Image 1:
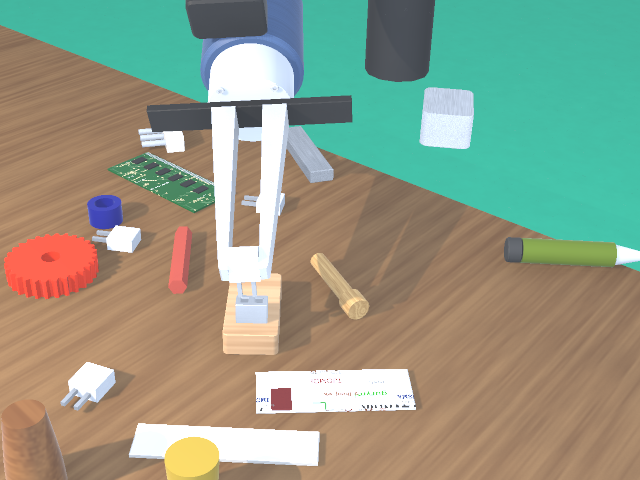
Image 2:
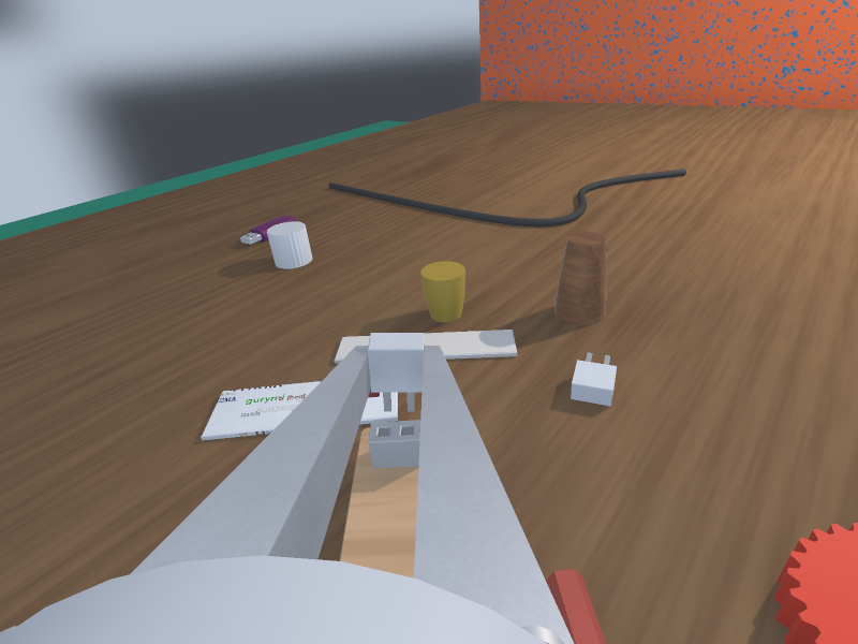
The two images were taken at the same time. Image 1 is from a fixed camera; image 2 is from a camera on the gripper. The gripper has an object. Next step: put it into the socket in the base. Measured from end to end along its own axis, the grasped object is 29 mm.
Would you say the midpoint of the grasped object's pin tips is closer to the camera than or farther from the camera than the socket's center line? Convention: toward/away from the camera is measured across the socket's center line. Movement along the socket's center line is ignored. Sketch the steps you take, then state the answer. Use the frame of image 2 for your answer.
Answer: Image 2: bottom at (399, 409), socket at (395, 430)
Image 1: bottom at (247, 295), socket at (251, 300)
Let g be the gap along the axis, d the offset away from image 2's camera, and s the offset to the right in image 2
s ≈ 2.5 mm
In image 2 it looks 6.8 mm out along the axis: 0.73 g + 0.68 d - 0.01 s = 6.8
In image 1 it looks 2.4 mm out along the axis: 0.81 g - 0.58 d - 0.05 s = 2.4
Solving: g = 5.8 mm, d = 3.8 mm
Answer: farther
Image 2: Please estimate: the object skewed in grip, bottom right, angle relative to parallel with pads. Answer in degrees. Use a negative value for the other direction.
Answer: 0
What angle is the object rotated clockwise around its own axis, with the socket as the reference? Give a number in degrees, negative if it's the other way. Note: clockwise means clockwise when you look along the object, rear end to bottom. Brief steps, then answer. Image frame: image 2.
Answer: Across its bottom, its midline runs from (384, 409) to (414, 409)
Matched to the socket, that would run from (384, 409) to (414, 409)
So it's rolled about 0°
Answer: 0
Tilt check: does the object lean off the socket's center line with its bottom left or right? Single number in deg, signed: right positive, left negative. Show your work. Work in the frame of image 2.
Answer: Bottom at (399, 409)
20 mm back along its center line: (397, 364)
If it were straight, that would be at (392, 362)
The difference has a component of 4.4 px right
At about 3.11 px/mm, that's 4.4 / 3.11 = 1.4 mm
Its rear end leans asin(1.4 / 20) = 4° that way, so its bottom points left
Answer: -4
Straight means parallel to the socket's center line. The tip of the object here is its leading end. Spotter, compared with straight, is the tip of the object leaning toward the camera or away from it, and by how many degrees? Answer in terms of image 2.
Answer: Away from the camera, 4°
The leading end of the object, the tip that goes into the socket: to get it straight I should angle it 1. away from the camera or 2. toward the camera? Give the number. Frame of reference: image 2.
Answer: 2
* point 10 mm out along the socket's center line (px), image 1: (251, 285)
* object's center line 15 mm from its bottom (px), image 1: (245, 273)
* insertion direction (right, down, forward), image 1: [-0.03, 0.85, 0.53]
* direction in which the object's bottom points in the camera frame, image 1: [0.05, 0.87, 0.49]
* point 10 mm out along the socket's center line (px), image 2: (391, 408)
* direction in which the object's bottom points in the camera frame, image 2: [0.00, 0.82, 0.57]
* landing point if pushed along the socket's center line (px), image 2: (401, 421)
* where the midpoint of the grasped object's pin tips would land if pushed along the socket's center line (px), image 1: (247, 304)
